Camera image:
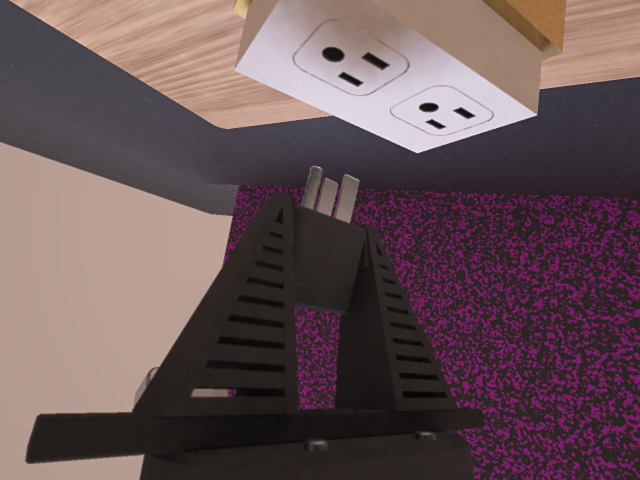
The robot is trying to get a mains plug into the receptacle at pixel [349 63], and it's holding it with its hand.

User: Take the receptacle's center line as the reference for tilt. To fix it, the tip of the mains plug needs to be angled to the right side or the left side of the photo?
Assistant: It needs to be angled to the left side.

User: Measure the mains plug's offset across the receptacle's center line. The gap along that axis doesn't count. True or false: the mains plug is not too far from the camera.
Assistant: False

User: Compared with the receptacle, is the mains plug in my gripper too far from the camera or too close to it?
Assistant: It's too far from the camera.

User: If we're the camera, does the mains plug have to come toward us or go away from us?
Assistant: toward us
